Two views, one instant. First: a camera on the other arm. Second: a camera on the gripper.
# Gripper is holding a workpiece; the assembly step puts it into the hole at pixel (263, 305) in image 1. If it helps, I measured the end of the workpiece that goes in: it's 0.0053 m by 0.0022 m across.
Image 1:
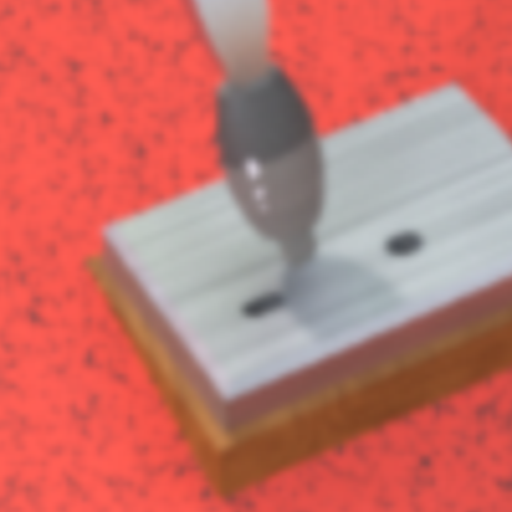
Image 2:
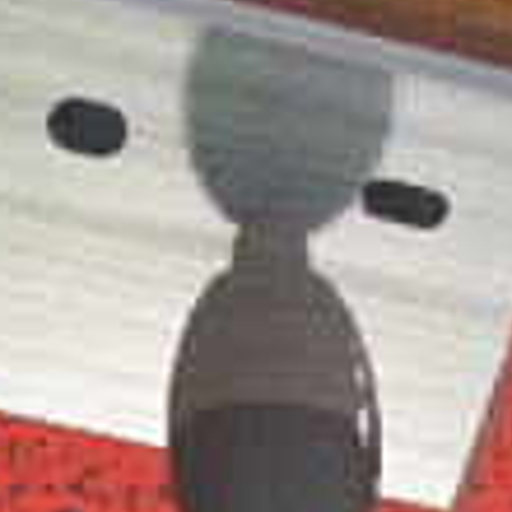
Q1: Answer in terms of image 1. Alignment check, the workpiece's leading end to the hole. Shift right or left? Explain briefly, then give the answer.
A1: Tip at [302, 261], hole at [263, 305]
Gap along the axis ≈ 0.5 mm
Pushed straight in, it lands at [302, 263]
Its miss has a component of 36.7 px right
Scale that way ≈ 7.72 px/mm
Offset = 36.7 / 7.72 = 4.8 mm
So: Left

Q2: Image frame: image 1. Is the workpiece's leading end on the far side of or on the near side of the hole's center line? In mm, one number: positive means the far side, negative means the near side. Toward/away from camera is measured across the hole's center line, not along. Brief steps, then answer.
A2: Image 1: tip at [302, 261], hole at [263, 305]
Image 2: tip at [270, 227], hole at [404, 204]
Let g be the gap along the axis, d the offset away from image 1's camera, and s the offset to the right in image 1
s ≈ 4.8 mm
In image 1 it looks 6.1 mm out along the axis: 0.64 g + 0.77 d - 0.01 s = 6.1
In image 2 it looks -9.0 mm across the axis (right is positive): -0.86 d - 0.51 s = -9.0
Solving: g = 0.4 mm, d = 7.6 mm
So: 7.6

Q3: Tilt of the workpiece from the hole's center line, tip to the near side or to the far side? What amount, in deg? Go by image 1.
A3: Near side, 16°

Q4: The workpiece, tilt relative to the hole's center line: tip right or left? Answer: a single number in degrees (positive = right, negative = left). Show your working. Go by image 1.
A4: Tip at [302, 261]
30 mm back along its center line: [244, 65]
If it were straight, that would be at [315, 98]
The difference has a component of 74.0 px left
At about 8.25 px/mm, that's 74.0 / 8.25 = 9.0 mm
Its rear end leans asin(9.0 / 30) = 17° that way, so its tip points right
So: 17

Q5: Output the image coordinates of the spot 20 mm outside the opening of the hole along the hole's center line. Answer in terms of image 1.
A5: [269, 201]

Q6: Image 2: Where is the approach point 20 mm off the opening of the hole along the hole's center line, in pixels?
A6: [425, 343]

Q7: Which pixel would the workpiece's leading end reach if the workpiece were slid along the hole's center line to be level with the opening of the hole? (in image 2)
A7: [270, 224]
